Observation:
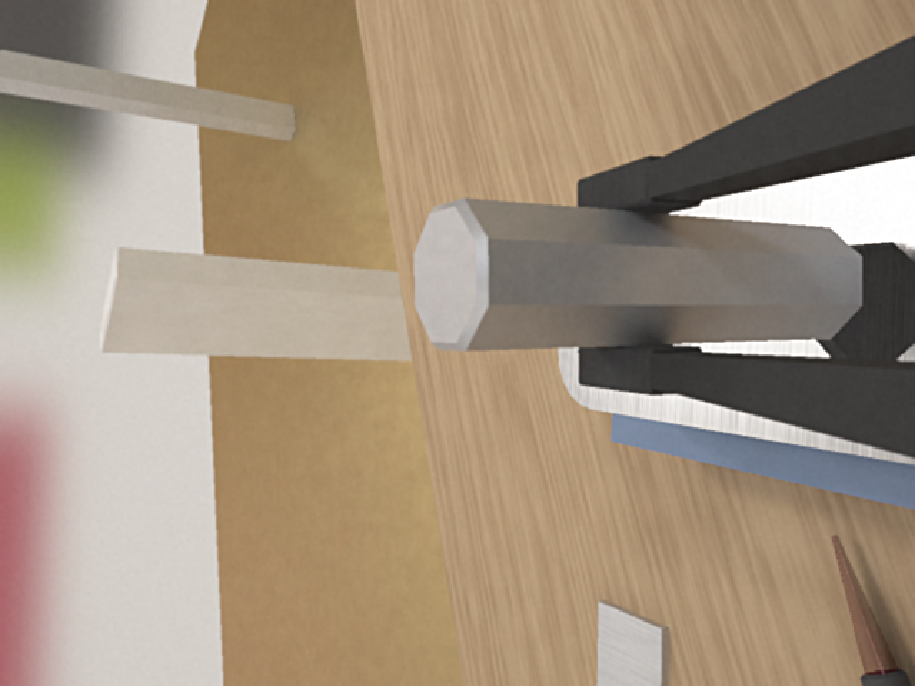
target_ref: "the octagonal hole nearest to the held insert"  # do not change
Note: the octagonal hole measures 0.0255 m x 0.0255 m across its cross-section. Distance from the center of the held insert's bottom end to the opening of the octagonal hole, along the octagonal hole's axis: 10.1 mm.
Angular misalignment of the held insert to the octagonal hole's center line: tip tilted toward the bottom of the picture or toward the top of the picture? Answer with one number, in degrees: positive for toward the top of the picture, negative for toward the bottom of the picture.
3

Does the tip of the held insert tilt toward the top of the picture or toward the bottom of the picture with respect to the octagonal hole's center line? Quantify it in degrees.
up, 3°

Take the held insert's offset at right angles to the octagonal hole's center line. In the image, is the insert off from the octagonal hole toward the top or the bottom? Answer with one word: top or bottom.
top

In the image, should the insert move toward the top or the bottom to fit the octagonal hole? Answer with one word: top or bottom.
bottom

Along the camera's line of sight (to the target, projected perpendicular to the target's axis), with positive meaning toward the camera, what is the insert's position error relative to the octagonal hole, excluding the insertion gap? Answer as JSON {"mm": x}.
{"mm": -5}

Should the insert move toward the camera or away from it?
toward

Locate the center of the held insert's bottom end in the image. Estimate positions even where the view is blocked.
[813, 284]

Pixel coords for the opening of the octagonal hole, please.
[864, 305]

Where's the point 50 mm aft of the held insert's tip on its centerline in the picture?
[624, 280]

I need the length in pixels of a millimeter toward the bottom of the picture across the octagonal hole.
4.9

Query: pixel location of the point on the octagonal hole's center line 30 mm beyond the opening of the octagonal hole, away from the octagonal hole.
[764, 295]

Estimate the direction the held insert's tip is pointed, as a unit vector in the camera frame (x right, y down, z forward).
[0.88, -0.02, 0.48]

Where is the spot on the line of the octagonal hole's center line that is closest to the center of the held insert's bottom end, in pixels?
[832, 302]

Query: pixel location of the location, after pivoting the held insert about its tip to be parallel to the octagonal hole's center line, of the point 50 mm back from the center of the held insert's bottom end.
[625, 262]

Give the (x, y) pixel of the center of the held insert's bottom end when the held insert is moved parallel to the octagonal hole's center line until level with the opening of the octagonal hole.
[844, 287]
